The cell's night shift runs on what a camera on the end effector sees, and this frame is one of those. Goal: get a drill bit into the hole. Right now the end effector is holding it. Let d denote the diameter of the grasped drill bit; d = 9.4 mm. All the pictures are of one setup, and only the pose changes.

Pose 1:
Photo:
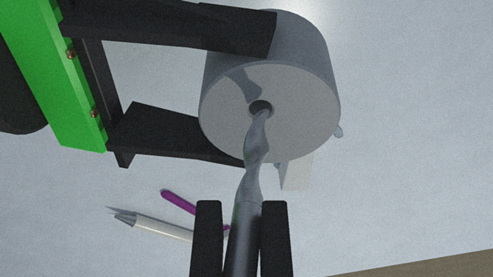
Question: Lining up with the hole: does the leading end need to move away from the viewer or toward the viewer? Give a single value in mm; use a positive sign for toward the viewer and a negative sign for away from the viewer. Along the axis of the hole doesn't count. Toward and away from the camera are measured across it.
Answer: -3.1

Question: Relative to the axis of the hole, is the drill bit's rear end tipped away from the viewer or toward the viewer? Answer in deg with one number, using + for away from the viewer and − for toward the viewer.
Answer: 0
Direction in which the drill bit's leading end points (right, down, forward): [0.12, -0.73, 0.67]

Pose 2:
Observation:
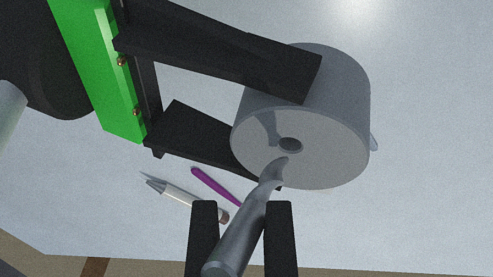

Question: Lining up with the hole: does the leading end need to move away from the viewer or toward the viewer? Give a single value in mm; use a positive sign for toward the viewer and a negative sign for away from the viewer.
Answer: +5.2

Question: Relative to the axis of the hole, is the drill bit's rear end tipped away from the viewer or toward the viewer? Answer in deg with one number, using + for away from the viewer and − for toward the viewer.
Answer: -34
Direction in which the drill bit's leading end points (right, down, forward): [0.28, -0.30, 0.91]

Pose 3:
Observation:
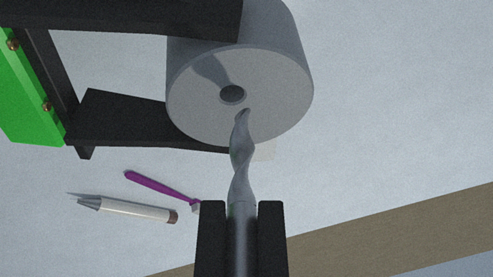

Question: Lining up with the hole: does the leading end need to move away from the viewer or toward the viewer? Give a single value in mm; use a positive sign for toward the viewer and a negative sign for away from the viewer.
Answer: +5.1

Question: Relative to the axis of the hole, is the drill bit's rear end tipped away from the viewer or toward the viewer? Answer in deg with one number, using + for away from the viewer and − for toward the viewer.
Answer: -6
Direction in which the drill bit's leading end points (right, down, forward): [0.00, -0.74, 0.67]

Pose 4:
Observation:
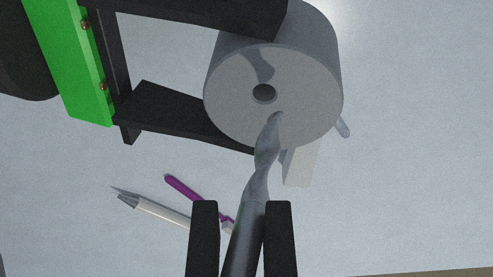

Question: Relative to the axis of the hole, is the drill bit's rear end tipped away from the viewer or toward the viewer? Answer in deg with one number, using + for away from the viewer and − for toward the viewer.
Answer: 0
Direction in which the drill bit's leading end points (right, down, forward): [0.21, -0.72, 0.66]

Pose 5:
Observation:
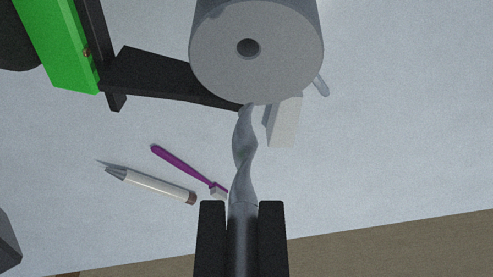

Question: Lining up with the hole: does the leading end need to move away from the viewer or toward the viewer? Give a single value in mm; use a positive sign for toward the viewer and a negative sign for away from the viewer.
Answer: +3.9

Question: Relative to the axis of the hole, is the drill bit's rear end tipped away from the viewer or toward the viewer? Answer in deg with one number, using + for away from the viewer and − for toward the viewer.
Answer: 0
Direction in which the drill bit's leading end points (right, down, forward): [0.02, -0.78, 0.62]

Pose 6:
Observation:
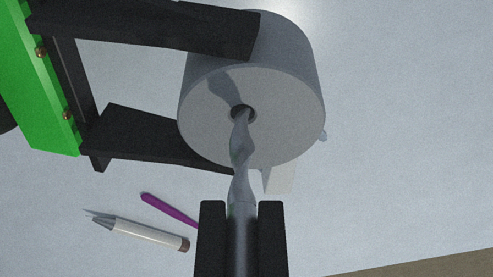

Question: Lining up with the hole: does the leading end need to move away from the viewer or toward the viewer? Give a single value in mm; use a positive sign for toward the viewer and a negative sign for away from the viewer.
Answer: 0.0

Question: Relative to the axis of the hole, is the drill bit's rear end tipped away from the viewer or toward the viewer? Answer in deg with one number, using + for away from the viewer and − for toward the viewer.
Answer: 0
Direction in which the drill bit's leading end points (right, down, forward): [0.00, -0.74, 0.67]

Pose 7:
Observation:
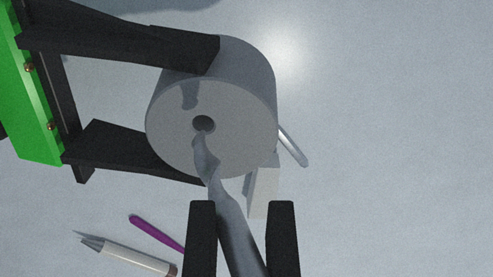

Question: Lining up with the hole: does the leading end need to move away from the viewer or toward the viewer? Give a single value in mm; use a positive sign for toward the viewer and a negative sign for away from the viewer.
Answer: -2.4

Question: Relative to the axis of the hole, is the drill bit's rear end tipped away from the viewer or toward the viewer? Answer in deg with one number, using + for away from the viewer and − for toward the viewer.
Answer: -12
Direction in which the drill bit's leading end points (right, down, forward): [-0.30, -0.53, 0.79]

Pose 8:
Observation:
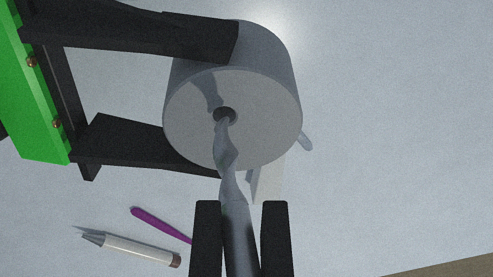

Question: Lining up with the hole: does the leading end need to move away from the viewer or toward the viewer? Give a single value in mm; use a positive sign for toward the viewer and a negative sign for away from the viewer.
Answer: -1.2

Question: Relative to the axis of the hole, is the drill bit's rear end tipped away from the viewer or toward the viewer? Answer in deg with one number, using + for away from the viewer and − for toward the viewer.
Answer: -3
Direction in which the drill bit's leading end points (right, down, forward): [-0.14, -0.66, 0.74]
